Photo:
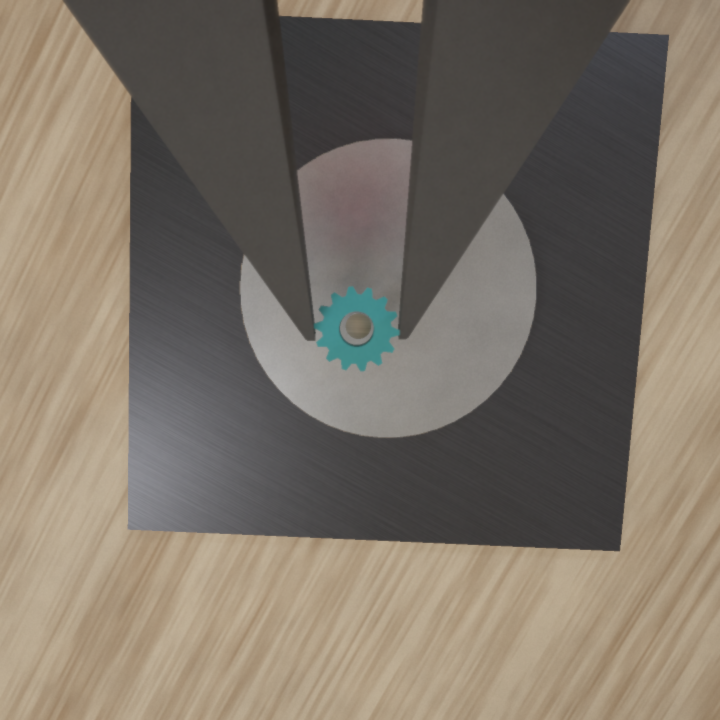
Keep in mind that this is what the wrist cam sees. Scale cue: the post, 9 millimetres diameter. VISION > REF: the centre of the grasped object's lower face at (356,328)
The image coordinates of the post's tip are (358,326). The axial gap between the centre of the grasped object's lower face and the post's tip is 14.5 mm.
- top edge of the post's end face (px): (358,313)
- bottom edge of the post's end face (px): (358,339)
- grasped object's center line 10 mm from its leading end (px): (356,329)
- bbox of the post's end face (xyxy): [345, 313, 371, 339]
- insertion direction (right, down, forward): [0.00, -0.09, 1.00]
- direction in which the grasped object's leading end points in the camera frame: [0.00, -0.09, 1.00]
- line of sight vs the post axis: 2°
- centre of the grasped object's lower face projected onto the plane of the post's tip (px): (356,326)
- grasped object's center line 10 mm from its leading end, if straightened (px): (356,329)
